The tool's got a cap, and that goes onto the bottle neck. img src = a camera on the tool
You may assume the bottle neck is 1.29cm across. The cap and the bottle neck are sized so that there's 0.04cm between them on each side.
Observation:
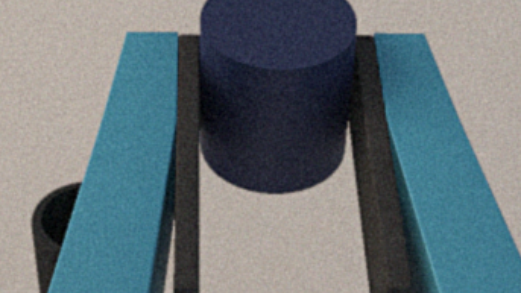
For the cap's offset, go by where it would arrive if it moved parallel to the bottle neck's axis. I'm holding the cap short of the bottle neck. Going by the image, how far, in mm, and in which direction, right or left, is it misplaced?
23 mm, right
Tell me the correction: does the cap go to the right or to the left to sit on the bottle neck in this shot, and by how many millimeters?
To the left, 23 millimeters
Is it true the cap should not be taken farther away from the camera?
Yes
